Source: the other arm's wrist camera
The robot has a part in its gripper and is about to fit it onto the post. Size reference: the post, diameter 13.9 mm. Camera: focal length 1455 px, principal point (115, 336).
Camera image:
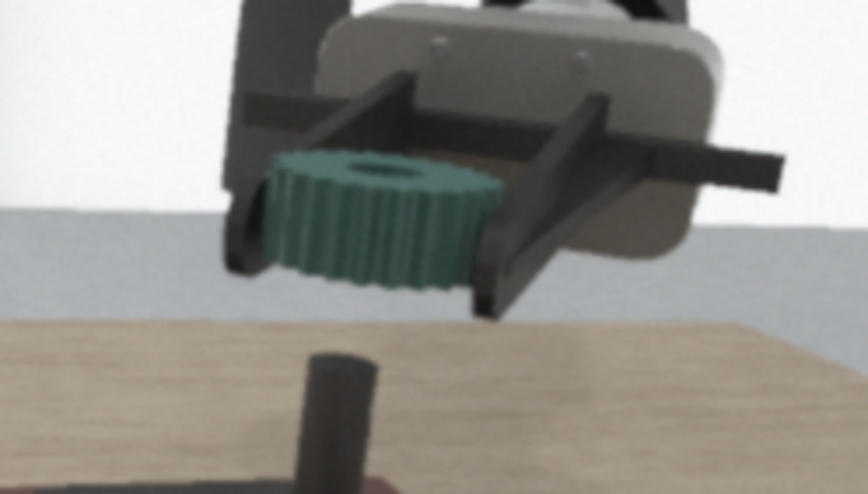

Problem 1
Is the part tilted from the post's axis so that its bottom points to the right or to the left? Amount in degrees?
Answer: 0°
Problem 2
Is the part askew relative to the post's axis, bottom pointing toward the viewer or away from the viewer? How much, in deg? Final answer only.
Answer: 0°
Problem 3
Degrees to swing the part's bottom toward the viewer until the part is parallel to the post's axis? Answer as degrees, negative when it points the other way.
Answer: 0
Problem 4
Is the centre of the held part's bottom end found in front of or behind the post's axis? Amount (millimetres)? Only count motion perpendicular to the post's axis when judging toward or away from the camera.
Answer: Can't tell exactly from this view: probably between 8 mm in front and 3 mm behind. A closer look or another angle would help.
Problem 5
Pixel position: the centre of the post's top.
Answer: (343, 362)
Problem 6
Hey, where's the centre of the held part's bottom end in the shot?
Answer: (373, 263)
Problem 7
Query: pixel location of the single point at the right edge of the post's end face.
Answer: (379, 367)
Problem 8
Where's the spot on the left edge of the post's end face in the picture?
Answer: (307, 358)
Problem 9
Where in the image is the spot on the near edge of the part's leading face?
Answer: (371, 285)
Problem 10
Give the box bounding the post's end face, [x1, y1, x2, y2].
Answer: [307, 352, 379, 373]
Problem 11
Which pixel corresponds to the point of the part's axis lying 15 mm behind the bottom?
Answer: (383, 183)
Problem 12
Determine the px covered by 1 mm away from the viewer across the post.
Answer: 1.4
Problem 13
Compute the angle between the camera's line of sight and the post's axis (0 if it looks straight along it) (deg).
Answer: 74°
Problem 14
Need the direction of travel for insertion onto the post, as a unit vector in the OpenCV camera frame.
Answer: [-0.08, 0.96, 0.27]
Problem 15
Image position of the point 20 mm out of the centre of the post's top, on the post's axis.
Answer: (355, 262)
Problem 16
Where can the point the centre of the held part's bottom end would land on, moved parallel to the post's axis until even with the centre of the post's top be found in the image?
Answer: (359, 373)
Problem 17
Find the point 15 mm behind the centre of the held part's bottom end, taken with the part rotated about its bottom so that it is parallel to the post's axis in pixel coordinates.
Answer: (383, 183)
